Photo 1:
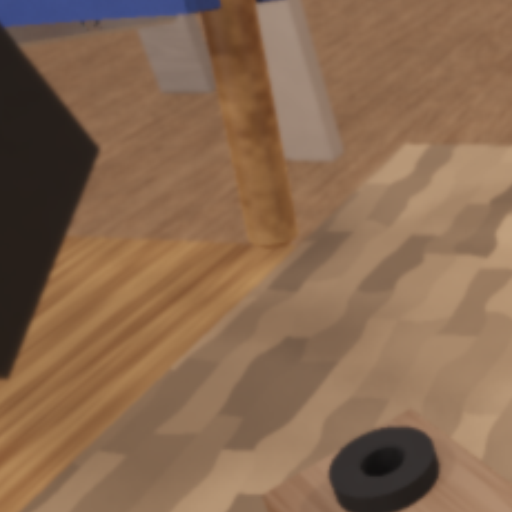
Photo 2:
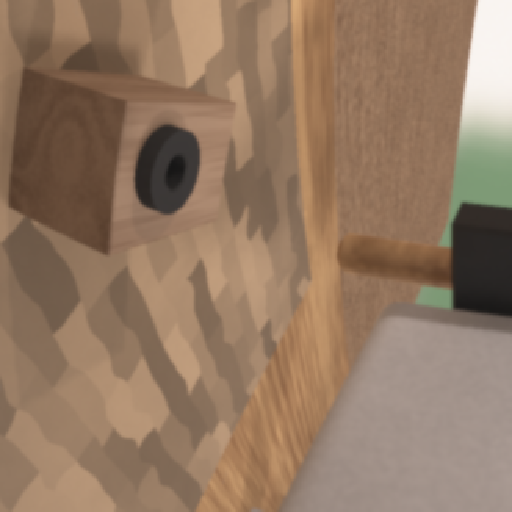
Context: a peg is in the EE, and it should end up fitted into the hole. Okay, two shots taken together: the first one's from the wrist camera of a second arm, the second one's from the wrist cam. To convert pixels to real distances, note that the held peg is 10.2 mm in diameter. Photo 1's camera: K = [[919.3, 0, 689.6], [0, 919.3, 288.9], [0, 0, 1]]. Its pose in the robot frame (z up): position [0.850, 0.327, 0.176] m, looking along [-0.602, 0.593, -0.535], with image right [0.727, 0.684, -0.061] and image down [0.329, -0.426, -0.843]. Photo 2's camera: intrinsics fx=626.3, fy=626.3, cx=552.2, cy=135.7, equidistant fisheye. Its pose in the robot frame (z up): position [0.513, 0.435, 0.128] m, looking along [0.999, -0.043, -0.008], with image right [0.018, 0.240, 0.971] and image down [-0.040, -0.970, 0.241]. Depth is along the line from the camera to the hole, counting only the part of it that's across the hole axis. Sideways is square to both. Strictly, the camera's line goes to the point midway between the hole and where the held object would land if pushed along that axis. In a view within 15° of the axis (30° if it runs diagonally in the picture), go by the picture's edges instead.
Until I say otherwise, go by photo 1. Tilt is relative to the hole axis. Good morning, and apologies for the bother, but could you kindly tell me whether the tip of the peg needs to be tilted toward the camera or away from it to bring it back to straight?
Away
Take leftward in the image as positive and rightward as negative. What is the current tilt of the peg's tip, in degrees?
6.9°
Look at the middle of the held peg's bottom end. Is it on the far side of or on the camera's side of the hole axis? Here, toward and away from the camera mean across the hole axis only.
far side
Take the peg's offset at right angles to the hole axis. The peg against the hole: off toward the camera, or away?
away
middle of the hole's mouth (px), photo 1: (381,460)
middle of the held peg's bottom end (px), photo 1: (275,242)
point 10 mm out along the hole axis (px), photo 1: (372,429)
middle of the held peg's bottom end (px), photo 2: (342,251)
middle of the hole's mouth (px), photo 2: (176,172)
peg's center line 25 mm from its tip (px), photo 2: (437,266)
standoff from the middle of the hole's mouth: 60 mm
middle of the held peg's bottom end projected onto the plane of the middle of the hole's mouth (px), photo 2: (153,188)
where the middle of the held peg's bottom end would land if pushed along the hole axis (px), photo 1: (346,448)
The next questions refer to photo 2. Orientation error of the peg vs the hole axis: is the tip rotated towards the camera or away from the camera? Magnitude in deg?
away, 4.7°
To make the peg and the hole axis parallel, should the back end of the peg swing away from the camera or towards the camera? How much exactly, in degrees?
away, 4.7°
